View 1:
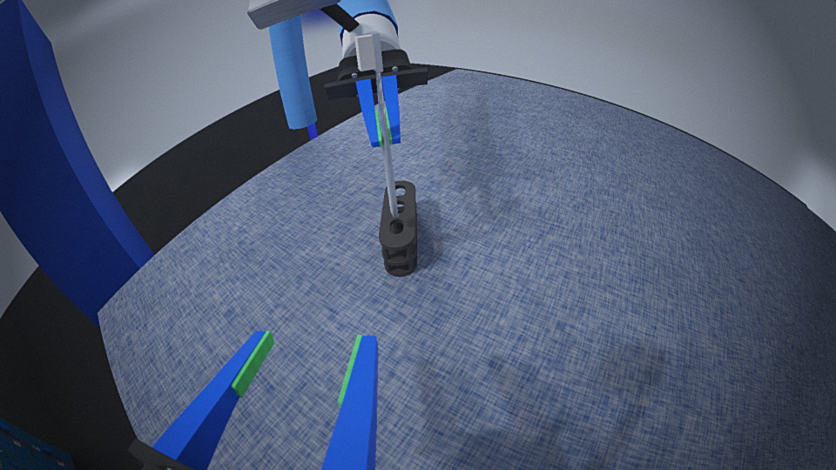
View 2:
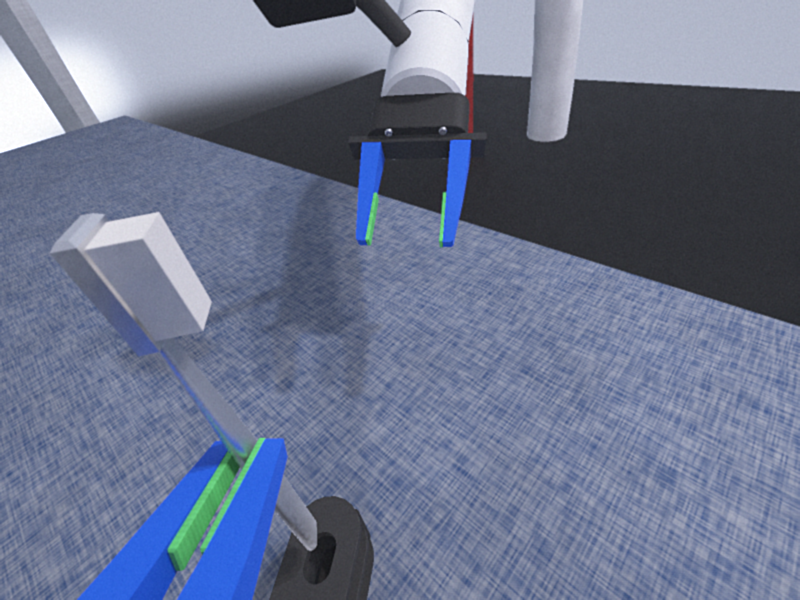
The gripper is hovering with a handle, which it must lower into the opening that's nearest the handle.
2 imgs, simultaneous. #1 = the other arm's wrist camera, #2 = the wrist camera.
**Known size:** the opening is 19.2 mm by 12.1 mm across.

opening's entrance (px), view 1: (396, 226)
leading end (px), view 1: (394, 217)
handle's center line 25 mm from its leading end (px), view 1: (391, 192)
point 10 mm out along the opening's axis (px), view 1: (395, 217)
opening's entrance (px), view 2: (319, 556)
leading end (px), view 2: (313, 537)
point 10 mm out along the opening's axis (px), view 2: (313, 549)
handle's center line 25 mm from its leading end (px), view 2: (295, 514)
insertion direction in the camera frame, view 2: [0.12, 0.75, 0.66]
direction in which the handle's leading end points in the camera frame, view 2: [0.12, 0.75, 0.65]
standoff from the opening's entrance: 13.5 mm
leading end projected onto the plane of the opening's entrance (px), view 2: (322, 548)
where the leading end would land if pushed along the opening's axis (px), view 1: (396, 228)

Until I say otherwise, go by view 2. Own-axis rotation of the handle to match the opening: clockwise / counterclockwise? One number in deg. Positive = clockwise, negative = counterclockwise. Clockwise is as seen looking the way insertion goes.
20.2

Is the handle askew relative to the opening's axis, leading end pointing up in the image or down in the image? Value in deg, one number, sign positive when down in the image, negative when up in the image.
0.1

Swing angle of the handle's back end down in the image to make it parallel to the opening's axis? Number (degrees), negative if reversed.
0.1

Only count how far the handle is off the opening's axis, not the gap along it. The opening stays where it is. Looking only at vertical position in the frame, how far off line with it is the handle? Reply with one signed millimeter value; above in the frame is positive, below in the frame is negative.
+3.2 mm

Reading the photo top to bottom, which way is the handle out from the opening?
Toward the top

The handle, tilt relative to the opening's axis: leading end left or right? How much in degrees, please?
0.1° left

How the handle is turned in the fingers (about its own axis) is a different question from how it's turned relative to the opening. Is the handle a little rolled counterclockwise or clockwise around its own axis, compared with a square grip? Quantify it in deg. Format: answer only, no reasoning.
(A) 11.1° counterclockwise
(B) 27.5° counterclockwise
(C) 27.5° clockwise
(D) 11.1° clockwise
A

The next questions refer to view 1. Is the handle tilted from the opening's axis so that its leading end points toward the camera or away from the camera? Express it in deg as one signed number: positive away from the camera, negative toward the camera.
0.1

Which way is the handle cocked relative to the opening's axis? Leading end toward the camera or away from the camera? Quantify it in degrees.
0.1° away
